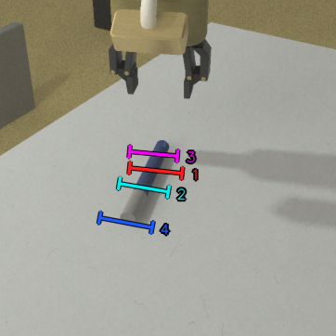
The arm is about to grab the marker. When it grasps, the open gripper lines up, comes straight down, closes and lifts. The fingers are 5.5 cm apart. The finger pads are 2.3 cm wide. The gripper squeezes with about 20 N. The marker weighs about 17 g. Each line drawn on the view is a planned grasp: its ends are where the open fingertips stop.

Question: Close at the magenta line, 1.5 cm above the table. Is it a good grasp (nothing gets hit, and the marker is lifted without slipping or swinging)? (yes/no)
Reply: no
